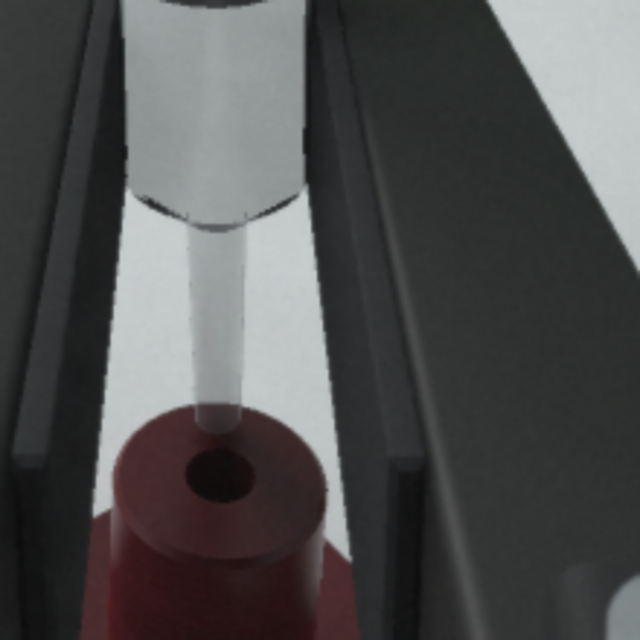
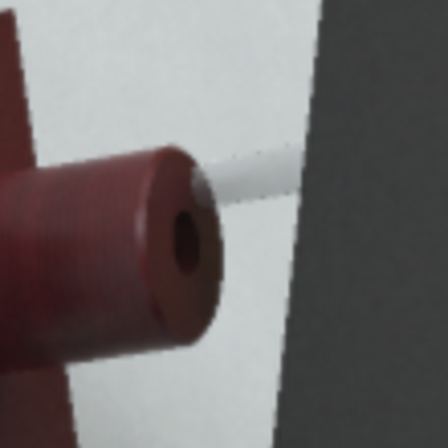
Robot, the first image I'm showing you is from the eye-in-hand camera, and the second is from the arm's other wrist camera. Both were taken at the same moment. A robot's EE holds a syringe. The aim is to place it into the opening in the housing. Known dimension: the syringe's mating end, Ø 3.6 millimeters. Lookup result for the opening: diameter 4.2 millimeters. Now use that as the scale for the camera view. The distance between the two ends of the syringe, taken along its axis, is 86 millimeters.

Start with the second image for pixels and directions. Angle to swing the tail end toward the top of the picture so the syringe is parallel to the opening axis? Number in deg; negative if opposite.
-2
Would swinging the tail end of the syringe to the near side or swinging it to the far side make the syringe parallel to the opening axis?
Far side
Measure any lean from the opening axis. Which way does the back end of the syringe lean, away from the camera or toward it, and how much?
Toward the camera, 3 degrees.
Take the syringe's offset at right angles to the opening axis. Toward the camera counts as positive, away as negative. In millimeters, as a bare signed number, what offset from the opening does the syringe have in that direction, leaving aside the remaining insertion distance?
-1.8
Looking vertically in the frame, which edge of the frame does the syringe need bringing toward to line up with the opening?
The bottom edge
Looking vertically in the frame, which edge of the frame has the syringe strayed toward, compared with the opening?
The top edge
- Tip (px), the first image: [217, 417]
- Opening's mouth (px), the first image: [220, 475]
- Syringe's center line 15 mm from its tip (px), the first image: [216, 203]
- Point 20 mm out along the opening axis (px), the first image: [238, 177]
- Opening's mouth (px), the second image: [186, 243]
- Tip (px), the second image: [202, 186]
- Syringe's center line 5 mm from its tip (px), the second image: [269, 173]
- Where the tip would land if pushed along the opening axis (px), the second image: [191, 188]
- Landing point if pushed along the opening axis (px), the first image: [217, 427]
